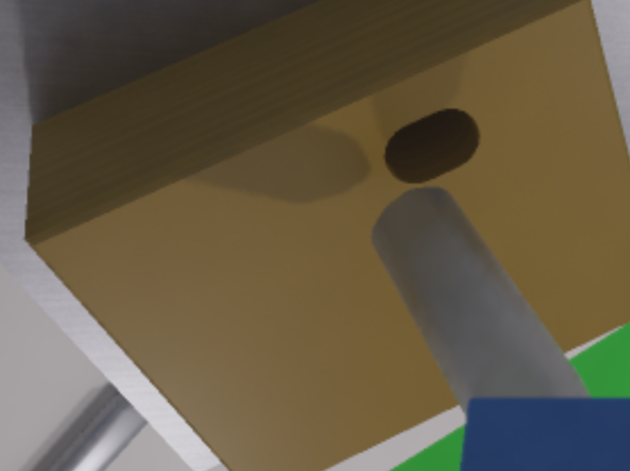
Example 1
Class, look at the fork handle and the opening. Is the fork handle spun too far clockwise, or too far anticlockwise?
anticlockwise

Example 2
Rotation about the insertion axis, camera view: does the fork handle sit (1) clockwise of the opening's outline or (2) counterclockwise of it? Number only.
2

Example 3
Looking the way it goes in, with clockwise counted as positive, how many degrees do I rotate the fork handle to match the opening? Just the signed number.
+11

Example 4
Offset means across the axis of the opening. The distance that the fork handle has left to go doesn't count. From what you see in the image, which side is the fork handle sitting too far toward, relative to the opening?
The left

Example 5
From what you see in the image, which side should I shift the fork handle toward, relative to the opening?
The right

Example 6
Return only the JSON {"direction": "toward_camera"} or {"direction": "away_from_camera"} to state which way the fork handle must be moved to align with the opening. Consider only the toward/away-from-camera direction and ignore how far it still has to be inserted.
{"direction": "toward_camera"}

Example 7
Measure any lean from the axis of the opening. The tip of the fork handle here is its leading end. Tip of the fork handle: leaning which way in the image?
Left

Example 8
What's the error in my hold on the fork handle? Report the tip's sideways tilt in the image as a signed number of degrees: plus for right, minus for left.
-3°
